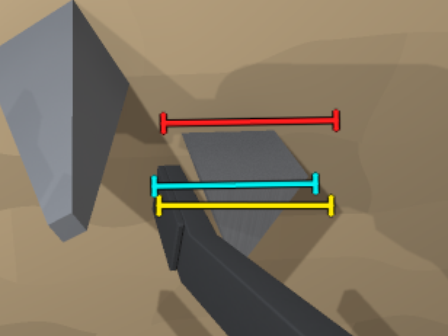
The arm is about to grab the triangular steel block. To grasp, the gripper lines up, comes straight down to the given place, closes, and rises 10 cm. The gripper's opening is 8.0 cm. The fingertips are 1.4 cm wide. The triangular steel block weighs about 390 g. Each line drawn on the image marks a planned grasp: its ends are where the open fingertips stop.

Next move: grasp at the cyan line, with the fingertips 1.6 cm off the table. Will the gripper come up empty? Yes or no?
No
